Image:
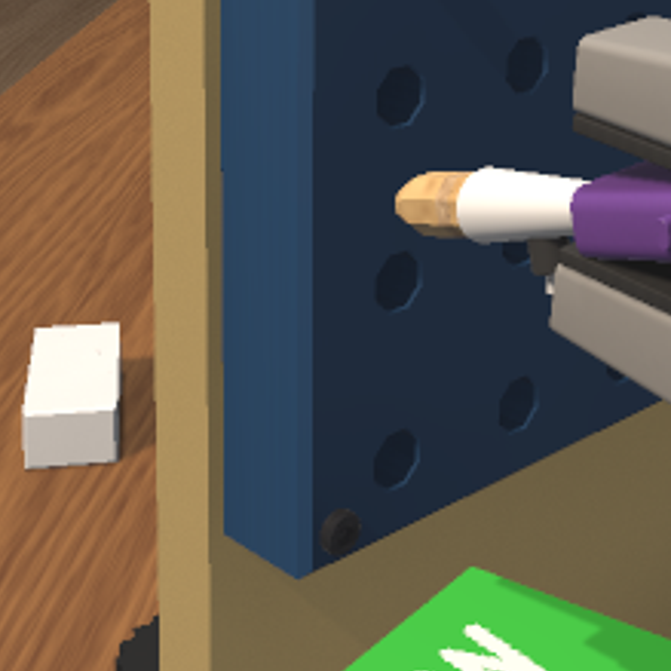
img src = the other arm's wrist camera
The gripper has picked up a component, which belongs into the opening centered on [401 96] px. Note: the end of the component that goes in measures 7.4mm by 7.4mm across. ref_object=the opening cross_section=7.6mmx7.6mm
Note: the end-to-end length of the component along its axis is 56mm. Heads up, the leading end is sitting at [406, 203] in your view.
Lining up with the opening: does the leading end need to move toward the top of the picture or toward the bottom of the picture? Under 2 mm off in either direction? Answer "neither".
Up
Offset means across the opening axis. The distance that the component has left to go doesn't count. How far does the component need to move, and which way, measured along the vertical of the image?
13 mm toward the top
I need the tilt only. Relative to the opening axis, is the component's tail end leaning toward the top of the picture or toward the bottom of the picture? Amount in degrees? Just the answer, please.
Up, 12.5°
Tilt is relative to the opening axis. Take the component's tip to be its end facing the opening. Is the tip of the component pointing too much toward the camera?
No
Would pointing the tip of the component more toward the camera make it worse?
No
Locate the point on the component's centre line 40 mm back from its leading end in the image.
[652, 209]
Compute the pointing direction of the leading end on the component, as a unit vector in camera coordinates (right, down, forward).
[-0.72, 0.10, 0.69]
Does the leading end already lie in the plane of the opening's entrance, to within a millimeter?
No
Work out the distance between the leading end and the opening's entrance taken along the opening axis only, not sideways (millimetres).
6 mm
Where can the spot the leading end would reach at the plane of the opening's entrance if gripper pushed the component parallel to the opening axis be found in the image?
[374, 191]
